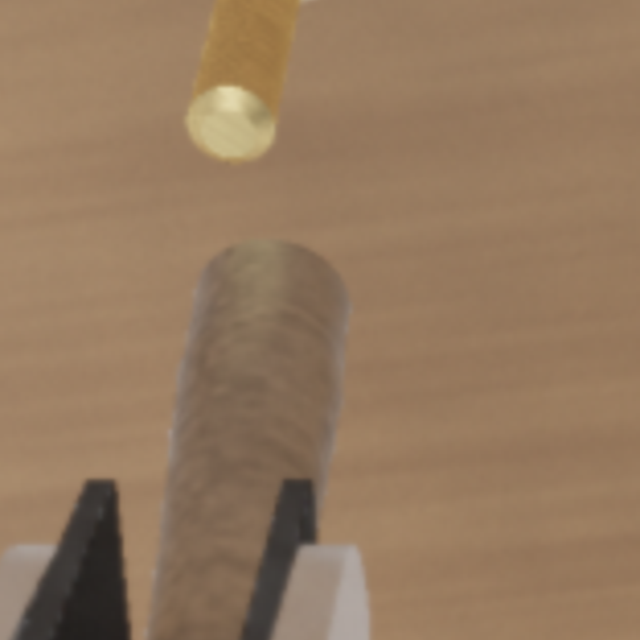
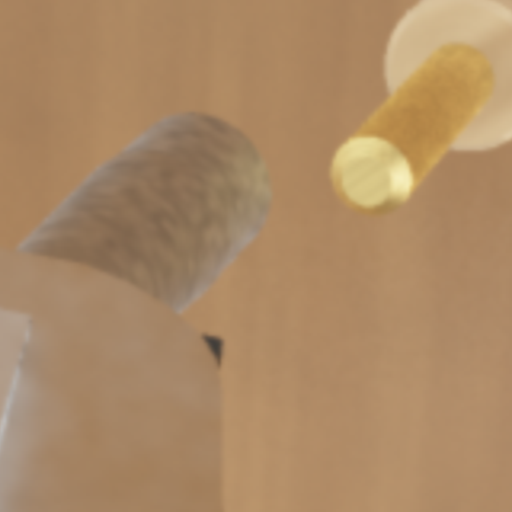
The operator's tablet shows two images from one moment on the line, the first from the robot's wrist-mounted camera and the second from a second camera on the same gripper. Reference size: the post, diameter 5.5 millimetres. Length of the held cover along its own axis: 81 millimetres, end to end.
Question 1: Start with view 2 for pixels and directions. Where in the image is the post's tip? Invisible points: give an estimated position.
(366, 181)

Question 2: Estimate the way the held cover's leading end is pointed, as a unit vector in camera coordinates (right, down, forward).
[0.28, -0.40, 0.87]

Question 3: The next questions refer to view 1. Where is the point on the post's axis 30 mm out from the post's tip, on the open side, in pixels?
(161, 437)

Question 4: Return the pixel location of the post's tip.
(228, 134)

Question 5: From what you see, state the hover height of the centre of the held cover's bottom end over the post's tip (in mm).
3.6

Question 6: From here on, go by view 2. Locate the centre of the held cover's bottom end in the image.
(201, 183)

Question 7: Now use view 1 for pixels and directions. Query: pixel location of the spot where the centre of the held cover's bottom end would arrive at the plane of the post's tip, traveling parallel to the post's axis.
(279, 267)

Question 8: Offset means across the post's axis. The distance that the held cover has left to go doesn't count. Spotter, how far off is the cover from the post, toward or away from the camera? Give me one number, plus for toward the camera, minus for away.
-9.1 mm

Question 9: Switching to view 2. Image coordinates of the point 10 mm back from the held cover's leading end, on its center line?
(145, 235)

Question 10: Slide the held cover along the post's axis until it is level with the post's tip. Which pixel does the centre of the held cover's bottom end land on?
(219, 166)

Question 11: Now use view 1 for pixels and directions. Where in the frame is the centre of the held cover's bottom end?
(273, 300)

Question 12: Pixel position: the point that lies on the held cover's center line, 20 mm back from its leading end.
(242, 506)
